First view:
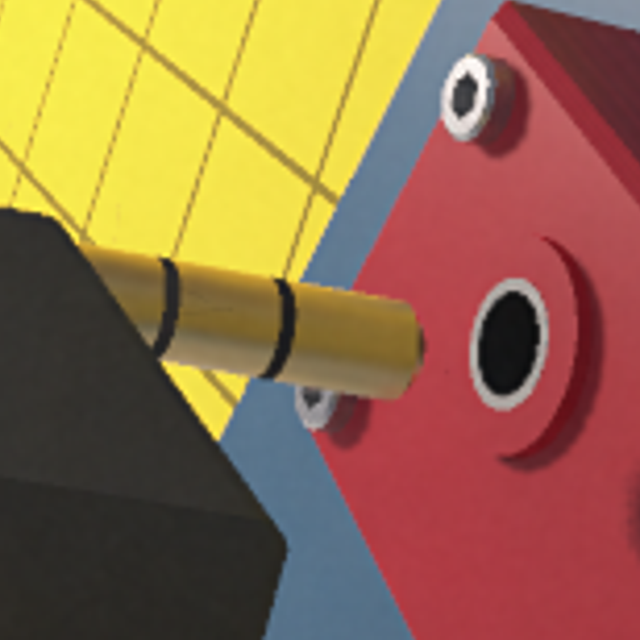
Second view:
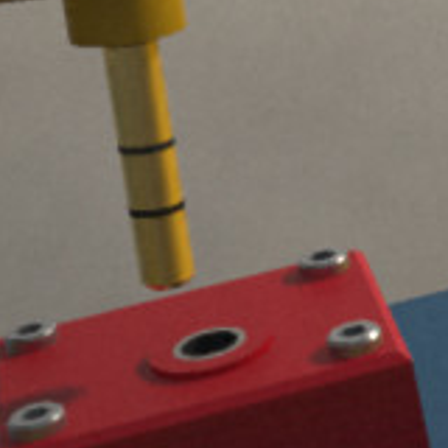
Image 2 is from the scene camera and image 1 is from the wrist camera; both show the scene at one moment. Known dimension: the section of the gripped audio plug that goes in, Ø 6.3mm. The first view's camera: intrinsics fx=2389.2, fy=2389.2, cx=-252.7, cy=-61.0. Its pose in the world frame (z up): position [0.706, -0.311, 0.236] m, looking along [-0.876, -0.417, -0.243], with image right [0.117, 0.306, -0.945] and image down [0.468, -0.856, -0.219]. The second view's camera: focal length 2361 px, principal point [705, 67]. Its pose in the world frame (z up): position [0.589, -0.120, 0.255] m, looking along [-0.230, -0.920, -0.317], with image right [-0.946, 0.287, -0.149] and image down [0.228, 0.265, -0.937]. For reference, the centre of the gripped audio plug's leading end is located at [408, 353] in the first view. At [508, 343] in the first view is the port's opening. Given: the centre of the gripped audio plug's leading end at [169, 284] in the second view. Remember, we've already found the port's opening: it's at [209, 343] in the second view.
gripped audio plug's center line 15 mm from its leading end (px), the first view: [184, 313]
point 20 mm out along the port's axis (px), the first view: [231, 286]
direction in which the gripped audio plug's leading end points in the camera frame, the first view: [0.97, 0.19, 0.15]
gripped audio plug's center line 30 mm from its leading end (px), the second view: [128, 33]
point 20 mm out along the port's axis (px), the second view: [171, 186]
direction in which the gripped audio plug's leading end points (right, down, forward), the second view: [0.10, 0.97, 0.23]
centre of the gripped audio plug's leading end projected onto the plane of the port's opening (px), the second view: [184, 348]
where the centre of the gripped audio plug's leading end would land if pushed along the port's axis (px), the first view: [523, 376]

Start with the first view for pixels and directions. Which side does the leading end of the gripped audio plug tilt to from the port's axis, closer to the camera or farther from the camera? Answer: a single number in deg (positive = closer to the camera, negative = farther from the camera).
6

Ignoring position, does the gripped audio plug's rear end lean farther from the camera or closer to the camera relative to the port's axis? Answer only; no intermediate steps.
farther

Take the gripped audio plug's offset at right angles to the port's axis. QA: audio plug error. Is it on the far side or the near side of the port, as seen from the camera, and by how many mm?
Near side, 2.2 mm

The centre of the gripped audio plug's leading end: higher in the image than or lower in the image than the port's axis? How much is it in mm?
lower, 1.9 mm

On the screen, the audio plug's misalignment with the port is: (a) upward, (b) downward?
(b) downward

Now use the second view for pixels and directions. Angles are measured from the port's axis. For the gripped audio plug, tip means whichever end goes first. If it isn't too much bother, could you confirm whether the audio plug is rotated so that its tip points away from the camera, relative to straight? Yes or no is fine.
No

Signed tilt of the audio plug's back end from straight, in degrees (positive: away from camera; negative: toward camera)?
+4°

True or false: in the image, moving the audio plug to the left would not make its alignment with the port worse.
False
